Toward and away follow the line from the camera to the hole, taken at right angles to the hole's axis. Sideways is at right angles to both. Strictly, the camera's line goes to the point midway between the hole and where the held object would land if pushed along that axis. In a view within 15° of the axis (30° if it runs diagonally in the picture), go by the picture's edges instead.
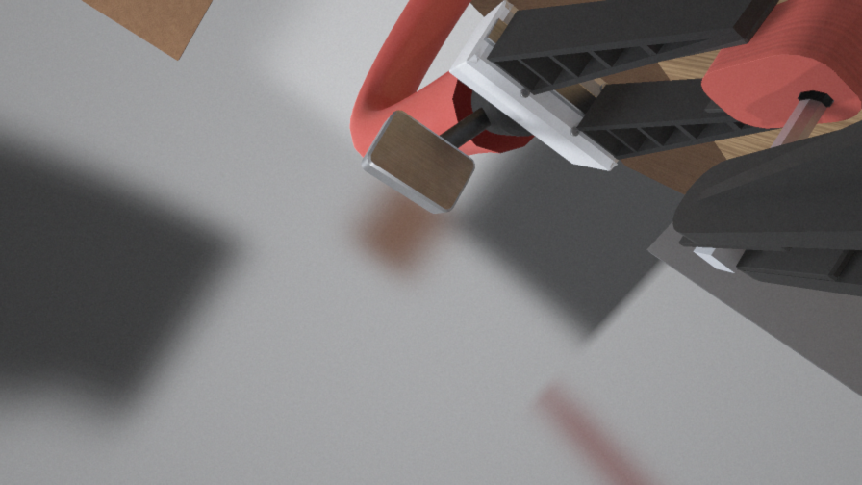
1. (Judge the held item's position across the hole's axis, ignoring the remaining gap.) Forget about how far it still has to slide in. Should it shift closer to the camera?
Yes
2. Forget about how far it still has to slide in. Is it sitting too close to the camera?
No
